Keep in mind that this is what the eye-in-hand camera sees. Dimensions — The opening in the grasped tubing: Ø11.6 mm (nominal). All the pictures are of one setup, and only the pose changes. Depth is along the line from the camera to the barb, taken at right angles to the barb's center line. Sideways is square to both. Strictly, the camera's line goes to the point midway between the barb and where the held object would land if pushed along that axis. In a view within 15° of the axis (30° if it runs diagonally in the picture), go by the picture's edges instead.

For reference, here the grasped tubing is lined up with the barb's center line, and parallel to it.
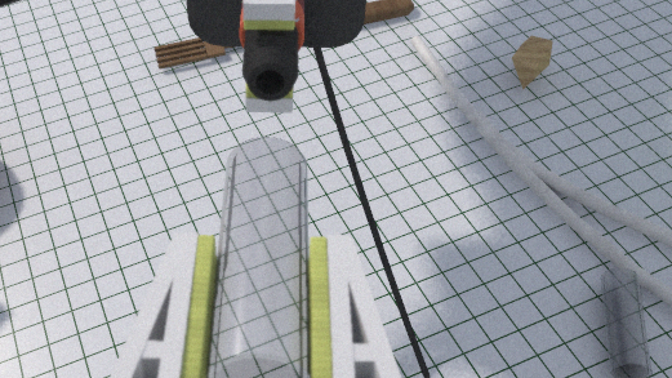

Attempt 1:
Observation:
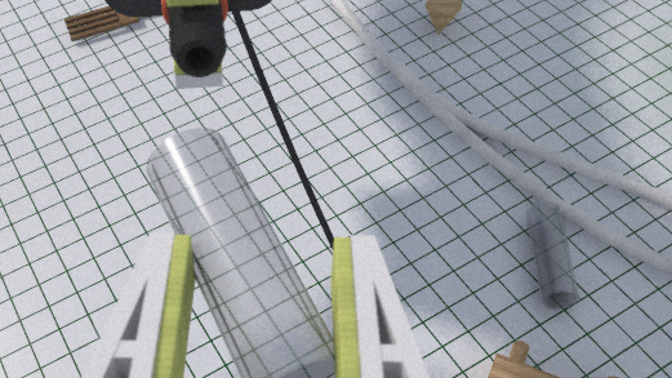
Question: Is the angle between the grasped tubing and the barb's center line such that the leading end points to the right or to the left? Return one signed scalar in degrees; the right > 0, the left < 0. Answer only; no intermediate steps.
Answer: -18

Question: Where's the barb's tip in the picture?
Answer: (199, 59)

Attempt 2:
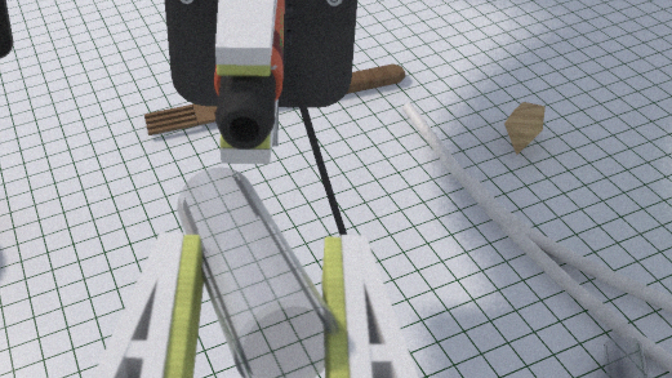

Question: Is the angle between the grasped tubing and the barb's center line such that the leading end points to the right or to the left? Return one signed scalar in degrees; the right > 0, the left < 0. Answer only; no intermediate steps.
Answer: -15

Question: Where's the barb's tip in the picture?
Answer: (244, 129)

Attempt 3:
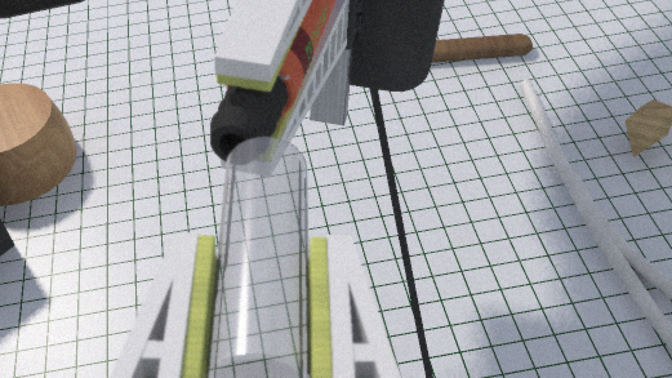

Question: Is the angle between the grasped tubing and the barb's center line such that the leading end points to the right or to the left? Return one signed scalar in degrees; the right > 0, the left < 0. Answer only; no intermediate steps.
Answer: -13

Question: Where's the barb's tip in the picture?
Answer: (233, 145)

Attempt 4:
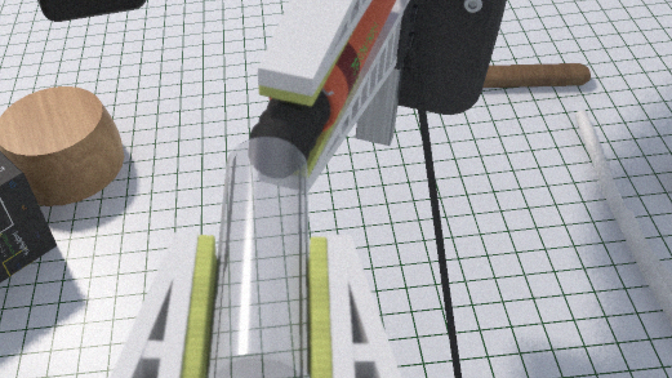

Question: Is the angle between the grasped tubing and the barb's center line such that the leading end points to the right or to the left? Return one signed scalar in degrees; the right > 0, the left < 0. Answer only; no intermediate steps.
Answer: -18

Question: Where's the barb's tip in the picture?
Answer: (271, 158)
